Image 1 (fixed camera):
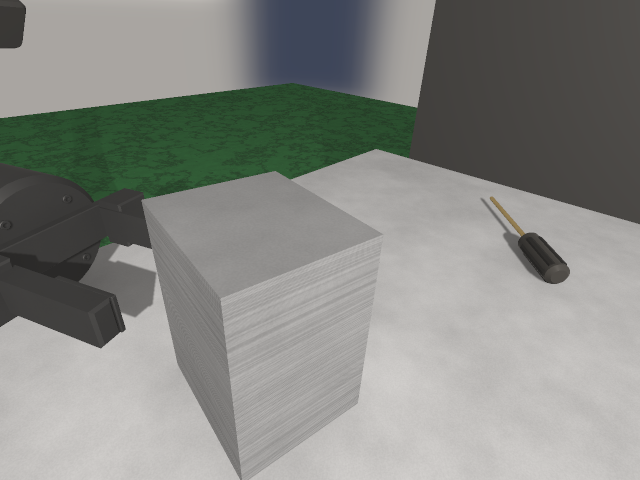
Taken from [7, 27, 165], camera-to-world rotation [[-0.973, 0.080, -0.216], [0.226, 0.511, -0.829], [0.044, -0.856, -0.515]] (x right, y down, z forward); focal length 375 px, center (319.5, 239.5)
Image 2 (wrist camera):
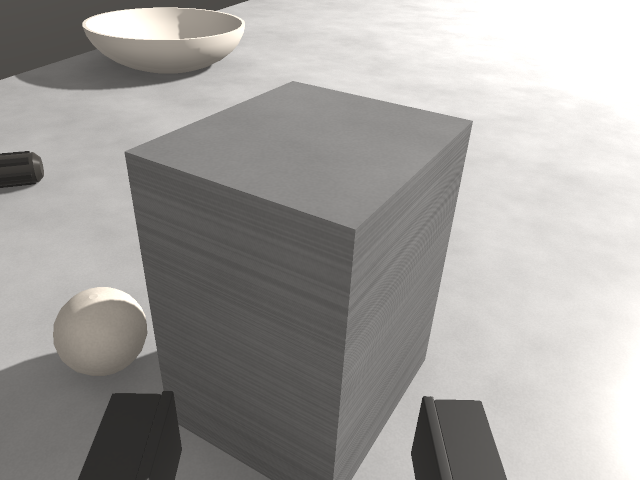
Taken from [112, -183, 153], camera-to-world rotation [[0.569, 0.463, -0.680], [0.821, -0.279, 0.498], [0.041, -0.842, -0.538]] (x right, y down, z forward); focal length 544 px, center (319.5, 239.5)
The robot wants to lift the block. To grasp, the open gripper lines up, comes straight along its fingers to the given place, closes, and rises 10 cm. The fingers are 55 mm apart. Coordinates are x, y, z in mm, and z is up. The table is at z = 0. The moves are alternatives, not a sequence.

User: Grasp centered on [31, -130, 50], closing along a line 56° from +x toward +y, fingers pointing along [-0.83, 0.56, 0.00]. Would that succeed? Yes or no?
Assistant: No

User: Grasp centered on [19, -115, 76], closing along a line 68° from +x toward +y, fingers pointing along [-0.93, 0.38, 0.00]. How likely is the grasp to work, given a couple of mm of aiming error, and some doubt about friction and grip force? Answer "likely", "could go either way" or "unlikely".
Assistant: unlikely
